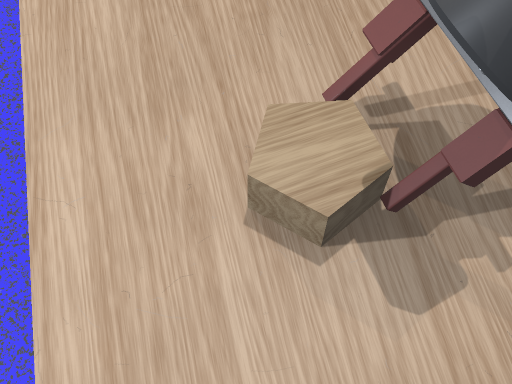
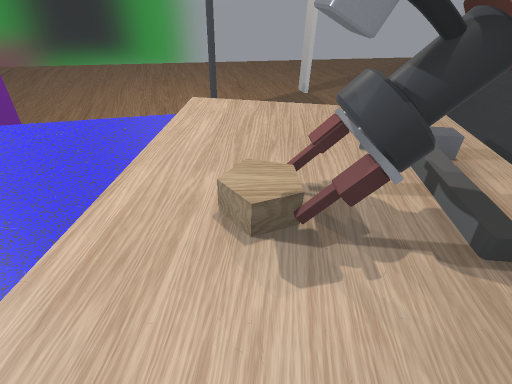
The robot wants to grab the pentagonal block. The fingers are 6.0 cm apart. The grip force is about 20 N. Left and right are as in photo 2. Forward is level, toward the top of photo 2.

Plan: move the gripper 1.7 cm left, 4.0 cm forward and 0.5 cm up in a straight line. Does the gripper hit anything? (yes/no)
yes
